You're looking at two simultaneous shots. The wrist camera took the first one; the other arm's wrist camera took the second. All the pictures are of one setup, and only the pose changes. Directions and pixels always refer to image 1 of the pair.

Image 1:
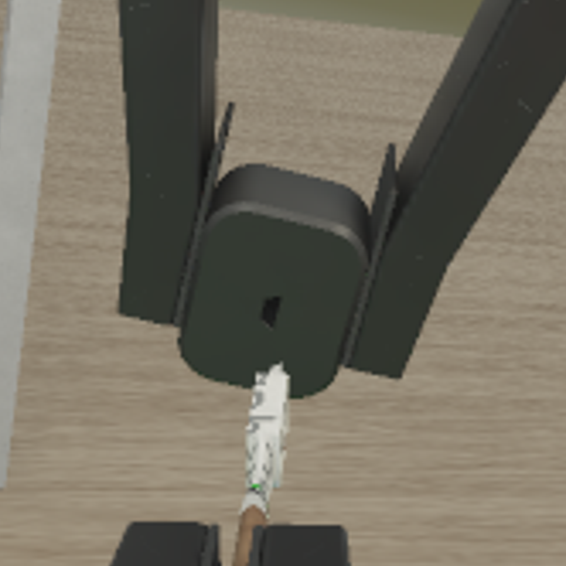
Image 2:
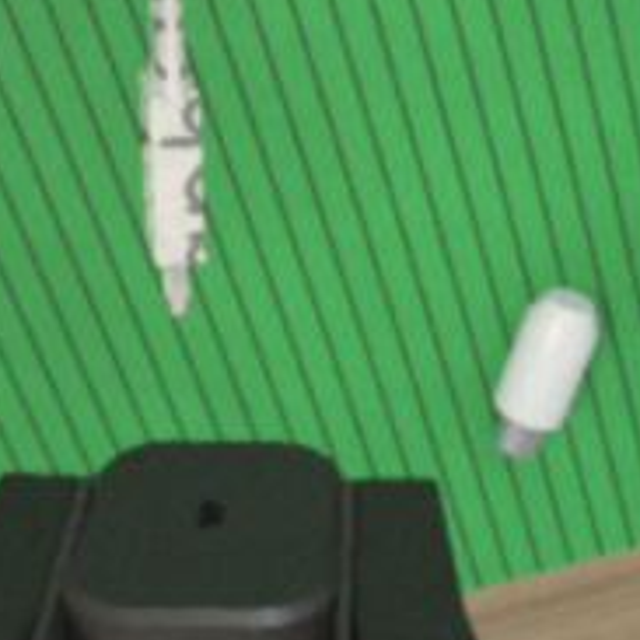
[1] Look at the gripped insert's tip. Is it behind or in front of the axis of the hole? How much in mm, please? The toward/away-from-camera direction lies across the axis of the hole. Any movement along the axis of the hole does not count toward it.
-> in front, 3 mm

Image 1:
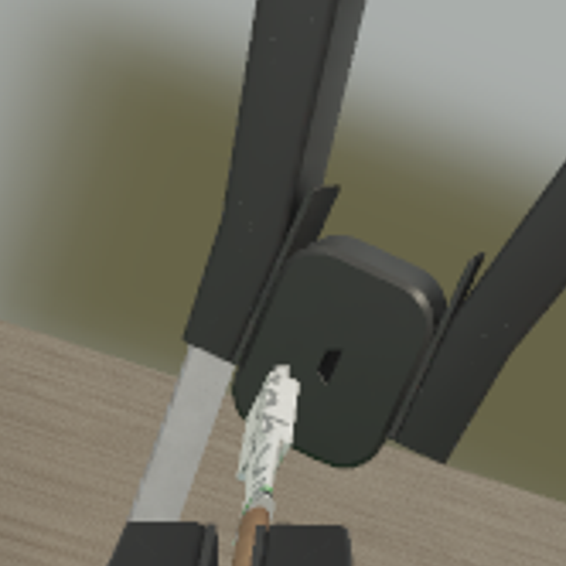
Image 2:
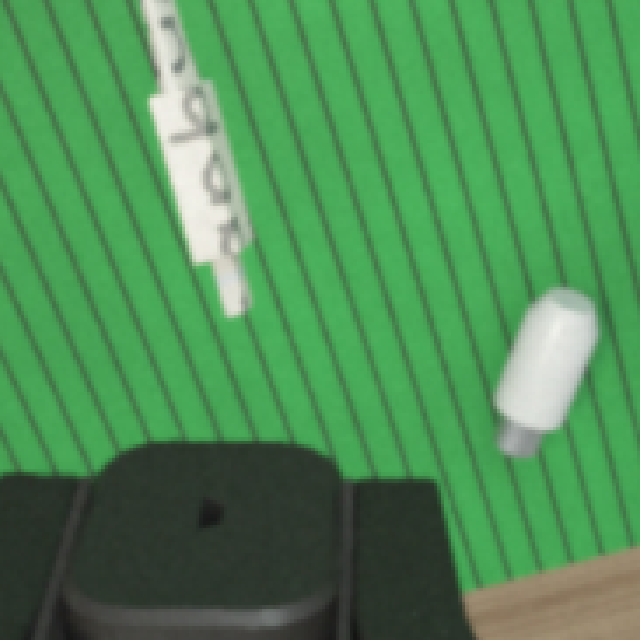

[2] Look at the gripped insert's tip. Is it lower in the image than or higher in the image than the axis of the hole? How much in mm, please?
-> higher, 3 mm

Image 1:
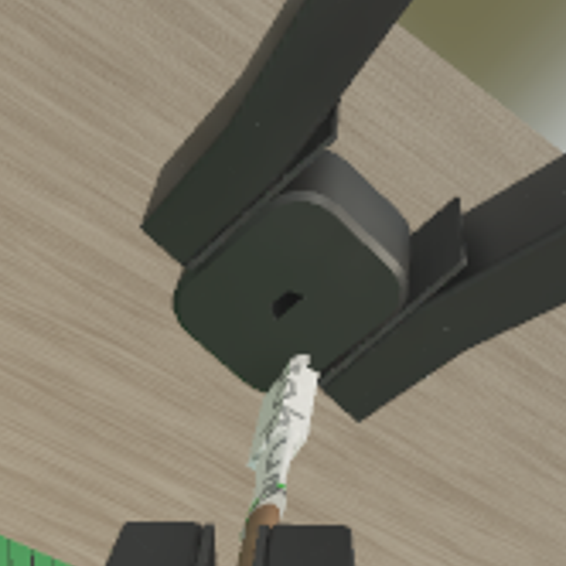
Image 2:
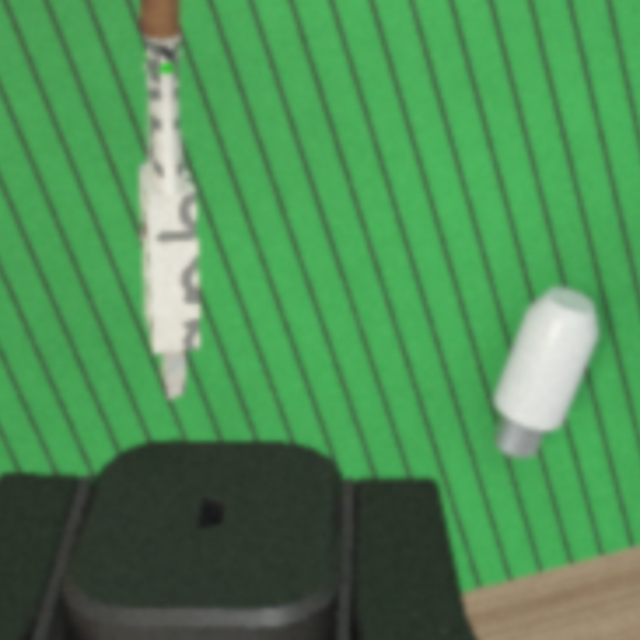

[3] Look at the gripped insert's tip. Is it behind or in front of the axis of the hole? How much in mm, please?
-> 0 mm
